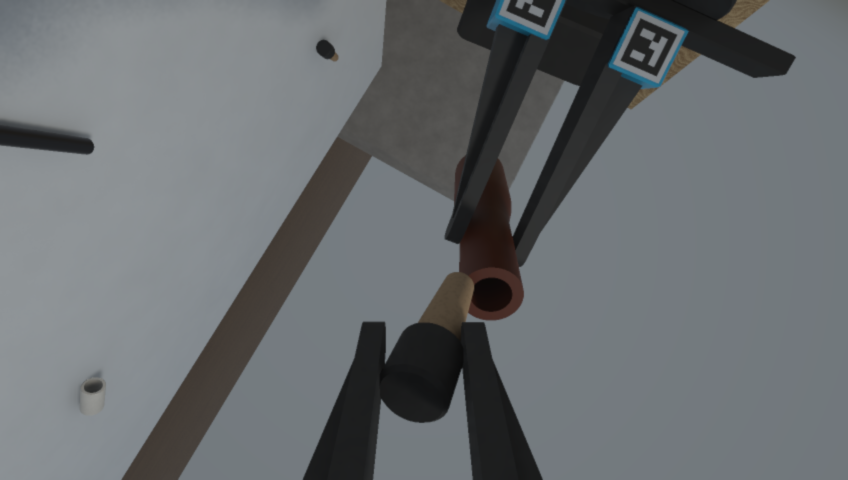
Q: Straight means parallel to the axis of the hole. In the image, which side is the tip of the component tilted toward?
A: Right

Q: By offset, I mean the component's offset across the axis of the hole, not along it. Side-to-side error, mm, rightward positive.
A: -8.9 mm

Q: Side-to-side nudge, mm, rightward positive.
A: 8.9 mm

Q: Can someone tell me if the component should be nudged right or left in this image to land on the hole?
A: It should be nudged right.

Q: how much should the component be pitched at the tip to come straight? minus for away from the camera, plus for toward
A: +2°

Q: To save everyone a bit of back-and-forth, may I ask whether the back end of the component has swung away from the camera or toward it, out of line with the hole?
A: Toward

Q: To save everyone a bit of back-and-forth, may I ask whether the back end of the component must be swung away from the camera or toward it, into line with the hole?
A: Away

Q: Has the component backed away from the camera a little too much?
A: No

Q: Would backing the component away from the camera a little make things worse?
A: No
